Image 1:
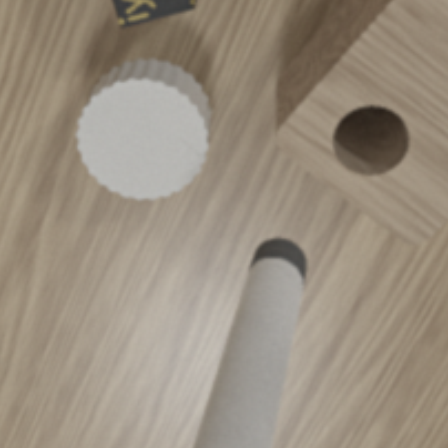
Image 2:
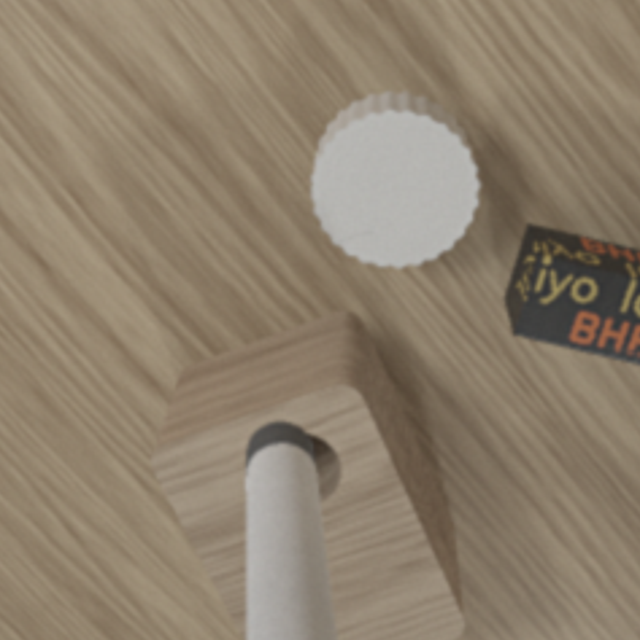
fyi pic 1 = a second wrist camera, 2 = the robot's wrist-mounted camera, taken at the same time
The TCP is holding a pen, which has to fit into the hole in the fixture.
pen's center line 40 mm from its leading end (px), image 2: [289, 598]
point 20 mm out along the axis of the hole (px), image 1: [381, 184]
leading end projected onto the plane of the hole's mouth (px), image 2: [292, 361]
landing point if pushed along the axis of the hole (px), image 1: [279, 188]
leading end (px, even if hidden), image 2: [279, 448]
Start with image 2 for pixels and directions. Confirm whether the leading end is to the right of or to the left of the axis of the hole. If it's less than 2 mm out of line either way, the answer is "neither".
left
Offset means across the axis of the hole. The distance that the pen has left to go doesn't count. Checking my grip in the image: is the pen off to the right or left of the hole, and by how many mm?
Left, 3.5 mm
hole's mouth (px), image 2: [297, 470]
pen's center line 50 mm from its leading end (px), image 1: [235, 435]
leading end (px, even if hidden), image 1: [280, 260]
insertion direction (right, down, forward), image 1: [0.04, -0.31, 0.95]
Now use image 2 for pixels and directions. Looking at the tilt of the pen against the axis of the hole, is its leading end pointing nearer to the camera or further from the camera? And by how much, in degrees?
further, 6°
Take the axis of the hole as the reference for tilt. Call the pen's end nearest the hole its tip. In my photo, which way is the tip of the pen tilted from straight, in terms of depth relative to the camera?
Away from the camera
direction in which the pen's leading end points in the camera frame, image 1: [0.17, -0.26, 0.95]
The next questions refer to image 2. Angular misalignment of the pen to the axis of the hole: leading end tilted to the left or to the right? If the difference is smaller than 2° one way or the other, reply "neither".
left
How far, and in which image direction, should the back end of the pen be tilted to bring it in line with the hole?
6° to the left
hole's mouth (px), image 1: [371, 140]
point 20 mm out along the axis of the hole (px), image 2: [290, 535]
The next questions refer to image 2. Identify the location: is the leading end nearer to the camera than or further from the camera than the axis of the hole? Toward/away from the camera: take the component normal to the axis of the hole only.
nearer
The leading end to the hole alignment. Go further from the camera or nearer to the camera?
further
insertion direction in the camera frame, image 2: [0.04, -0.32, 0.95]
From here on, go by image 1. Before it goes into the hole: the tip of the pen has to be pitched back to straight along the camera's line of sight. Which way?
Toward the lens
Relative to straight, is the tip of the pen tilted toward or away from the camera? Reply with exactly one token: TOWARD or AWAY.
AWAY
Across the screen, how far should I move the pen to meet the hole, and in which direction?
20.7 mm to the right
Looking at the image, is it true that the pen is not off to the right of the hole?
Yes
